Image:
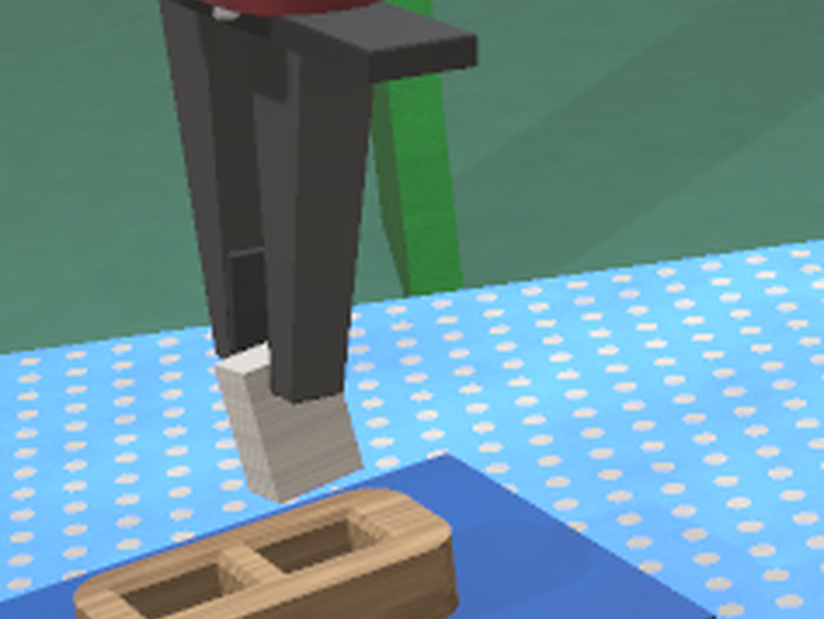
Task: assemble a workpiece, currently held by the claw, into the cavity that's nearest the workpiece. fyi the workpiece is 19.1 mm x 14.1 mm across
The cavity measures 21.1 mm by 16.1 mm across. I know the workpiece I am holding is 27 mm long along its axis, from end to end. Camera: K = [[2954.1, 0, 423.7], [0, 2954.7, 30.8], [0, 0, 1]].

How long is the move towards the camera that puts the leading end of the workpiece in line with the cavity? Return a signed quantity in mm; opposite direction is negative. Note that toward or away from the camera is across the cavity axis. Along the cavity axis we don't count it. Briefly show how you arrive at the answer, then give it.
Bottom at (306, 480), cavity at (317, 539)
Gap along the axis ≈ 12.7 mm
Pushed straight in, it lands at (314, 539)
Its miss has a component of 0.7 px farther from the camera
Scale that way ≈ 2.17 px/mm
Offset = 0.7 / 2.17 = 0.3 mm
=> 0.3
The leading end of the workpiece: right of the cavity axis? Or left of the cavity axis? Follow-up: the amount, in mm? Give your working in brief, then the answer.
Bottom at (306, 480), cavity at (317, 539)
Gap along the axis ≈ 12.7 mm
Pushed straight in, it lands at (314, 539)
Its miss has a component of 3.3 px left
Scale that way ≈ 5.07 px/mm
Offset = 3.3 / 5.07 = 0.7 mm
=> Left, 0.7 mm
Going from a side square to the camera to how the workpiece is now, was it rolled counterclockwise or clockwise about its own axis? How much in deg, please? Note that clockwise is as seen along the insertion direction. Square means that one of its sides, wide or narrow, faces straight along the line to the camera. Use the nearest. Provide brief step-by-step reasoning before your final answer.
Across its bottom, its midline runs from (264, 498) to (348, 462)
Square to the camera, that would run from (259, 494) to (353, 466)
So it's rolled about 22° counterclockwise
=> Counterclockwise, 22°
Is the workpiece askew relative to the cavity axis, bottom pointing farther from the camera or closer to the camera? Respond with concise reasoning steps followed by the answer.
If it were straight, the workpiece would be seen about 66° from end-on
It's seen about 72° from end-on
Its upper end leans 72 - 66 = 6° farther from the camera, so its bottom points closer to the camera
=> Closer
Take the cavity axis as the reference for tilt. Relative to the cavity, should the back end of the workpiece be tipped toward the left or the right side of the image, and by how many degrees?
Toward the right side, 8 degrees
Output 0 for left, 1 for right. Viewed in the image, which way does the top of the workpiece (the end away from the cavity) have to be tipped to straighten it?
1
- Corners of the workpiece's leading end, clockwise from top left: (249, 492), (332, 456), (364, 468), (279, 504)
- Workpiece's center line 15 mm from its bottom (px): (286, 409)
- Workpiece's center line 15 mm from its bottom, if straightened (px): (297, 409)
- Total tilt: 10°
